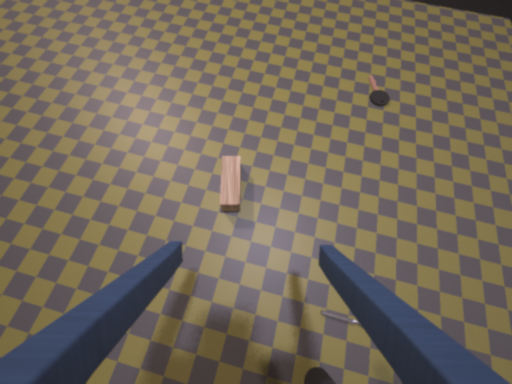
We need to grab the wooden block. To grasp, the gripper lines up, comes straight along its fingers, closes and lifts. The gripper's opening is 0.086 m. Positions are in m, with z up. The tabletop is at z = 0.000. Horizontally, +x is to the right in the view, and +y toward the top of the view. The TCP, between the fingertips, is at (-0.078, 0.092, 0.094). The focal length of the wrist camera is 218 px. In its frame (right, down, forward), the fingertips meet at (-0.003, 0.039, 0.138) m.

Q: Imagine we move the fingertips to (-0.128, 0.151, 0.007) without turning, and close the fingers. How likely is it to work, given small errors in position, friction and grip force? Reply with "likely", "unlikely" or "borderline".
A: unlikely
